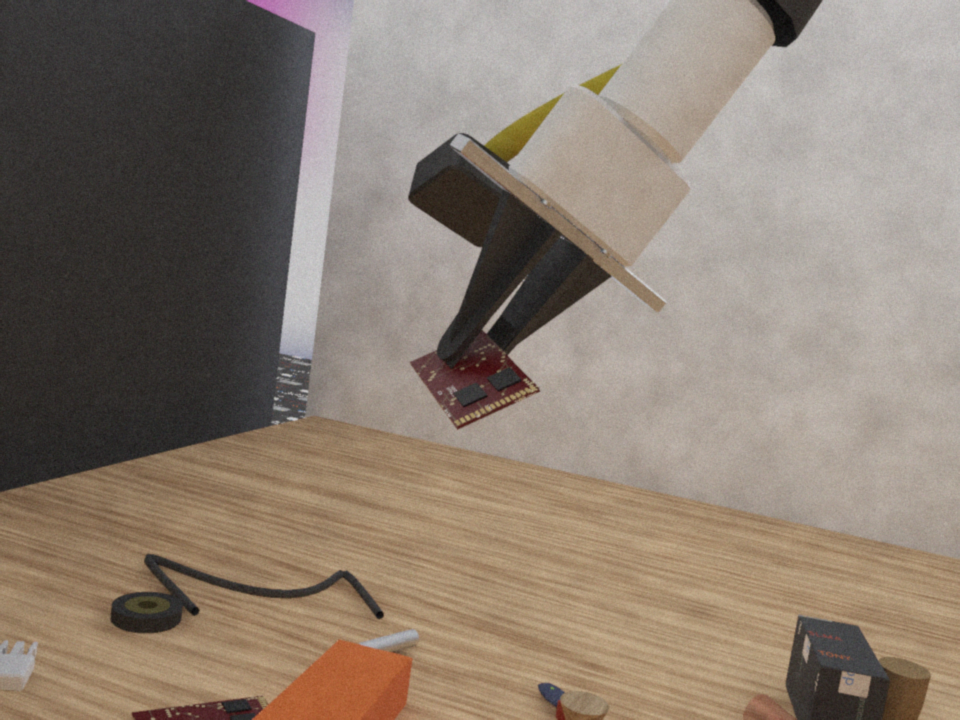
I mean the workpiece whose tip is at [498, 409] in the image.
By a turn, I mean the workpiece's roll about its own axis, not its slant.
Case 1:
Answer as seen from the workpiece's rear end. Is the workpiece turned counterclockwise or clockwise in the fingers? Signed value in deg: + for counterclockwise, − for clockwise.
32
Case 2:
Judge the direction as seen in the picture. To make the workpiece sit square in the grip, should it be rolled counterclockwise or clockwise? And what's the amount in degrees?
counterclockwise, 32 degrees
